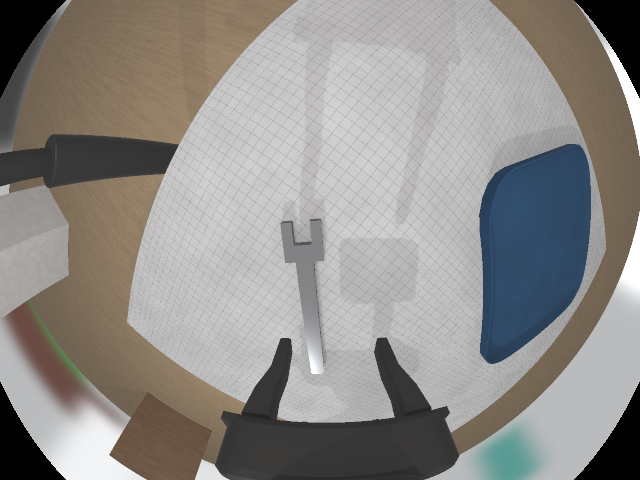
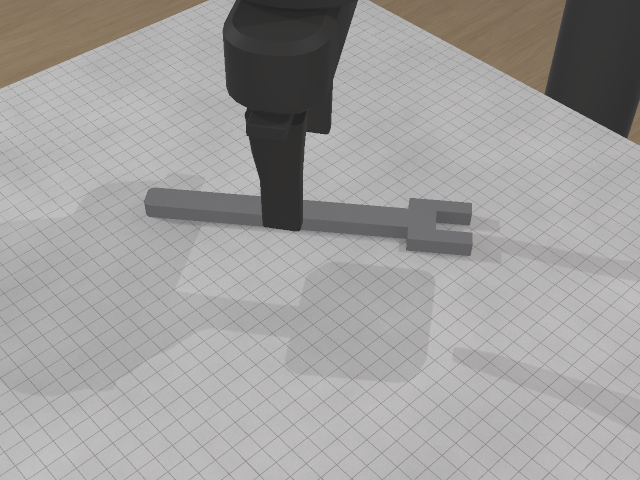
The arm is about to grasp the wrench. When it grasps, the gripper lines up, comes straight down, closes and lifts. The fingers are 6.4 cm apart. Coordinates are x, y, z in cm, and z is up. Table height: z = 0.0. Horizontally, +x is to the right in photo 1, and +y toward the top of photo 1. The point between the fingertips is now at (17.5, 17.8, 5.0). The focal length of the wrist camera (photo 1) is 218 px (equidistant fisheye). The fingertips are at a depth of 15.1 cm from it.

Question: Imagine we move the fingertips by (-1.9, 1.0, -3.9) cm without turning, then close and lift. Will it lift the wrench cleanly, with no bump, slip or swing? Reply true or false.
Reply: false

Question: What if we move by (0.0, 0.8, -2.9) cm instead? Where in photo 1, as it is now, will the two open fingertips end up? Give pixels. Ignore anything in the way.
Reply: (295, 316) and (370, 316)

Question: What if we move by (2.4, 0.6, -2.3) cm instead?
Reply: (323, 323) and (397, 320)

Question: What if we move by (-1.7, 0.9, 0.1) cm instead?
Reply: (268, 336) and (354, 339)

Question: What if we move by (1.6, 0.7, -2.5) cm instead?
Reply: (314, 321) and (388, 319)

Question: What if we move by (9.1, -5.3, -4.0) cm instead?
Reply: (385, 353) and (437, 346)
